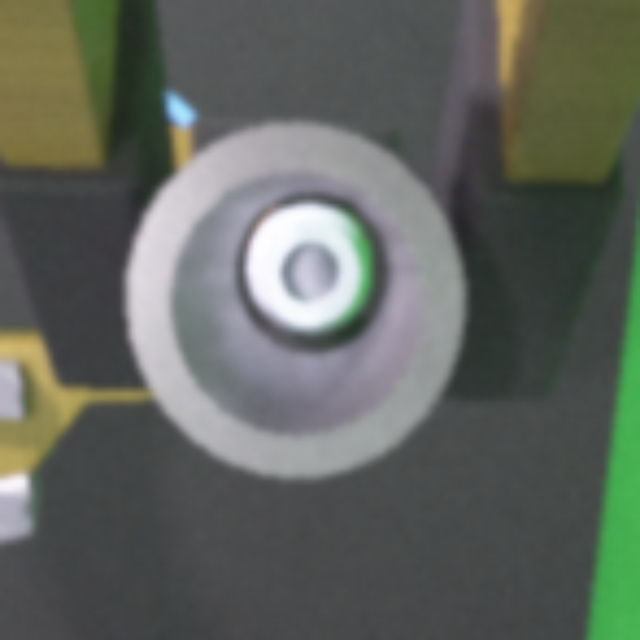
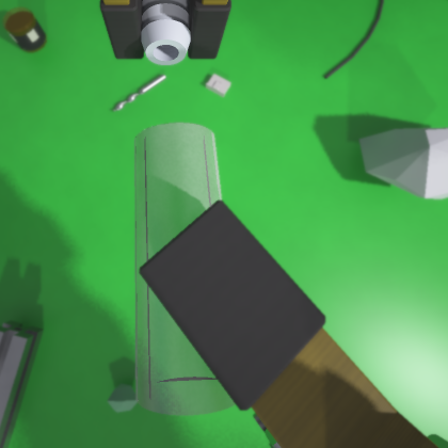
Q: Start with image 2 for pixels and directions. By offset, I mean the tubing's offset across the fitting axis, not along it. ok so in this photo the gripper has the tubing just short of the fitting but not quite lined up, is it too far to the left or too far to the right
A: too far to the right
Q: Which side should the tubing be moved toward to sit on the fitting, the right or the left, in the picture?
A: left
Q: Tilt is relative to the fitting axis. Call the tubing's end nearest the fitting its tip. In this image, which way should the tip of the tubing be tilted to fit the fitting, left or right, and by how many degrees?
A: Right, 2 degrees
